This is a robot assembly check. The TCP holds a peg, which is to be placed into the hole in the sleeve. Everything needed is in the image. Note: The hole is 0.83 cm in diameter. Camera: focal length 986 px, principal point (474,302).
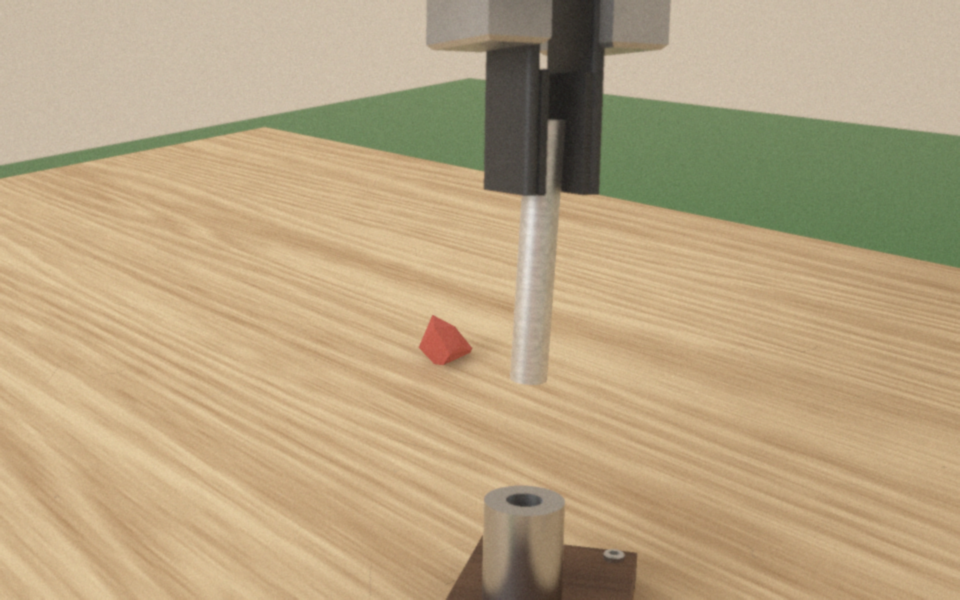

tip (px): (528,379)
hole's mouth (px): (524,500)
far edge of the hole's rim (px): (524,493)
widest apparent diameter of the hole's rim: 37 px
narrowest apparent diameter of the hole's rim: 14 px
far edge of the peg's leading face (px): (528,374)
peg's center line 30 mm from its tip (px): (537,243)
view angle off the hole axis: 69°
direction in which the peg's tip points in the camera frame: [-0.05, 0.98, 0.21]
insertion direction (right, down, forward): [-0.02, 0.98, 0.18]
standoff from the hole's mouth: 0.0282 m
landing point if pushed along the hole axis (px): (525,502)
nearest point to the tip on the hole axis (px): (527,377)

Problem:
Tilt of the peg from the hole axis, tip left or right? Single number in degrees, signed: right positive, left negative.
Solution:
-2

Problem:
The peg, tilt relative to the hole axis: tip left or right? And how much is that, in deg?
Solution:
left, 2°

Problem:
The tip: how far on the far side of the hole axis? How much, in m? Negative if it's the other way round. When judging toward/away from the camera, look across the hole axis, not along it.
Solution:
-0.0014

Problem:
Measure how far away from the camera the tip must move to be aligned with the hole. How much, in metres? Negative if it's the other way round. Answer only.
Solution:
0.0014
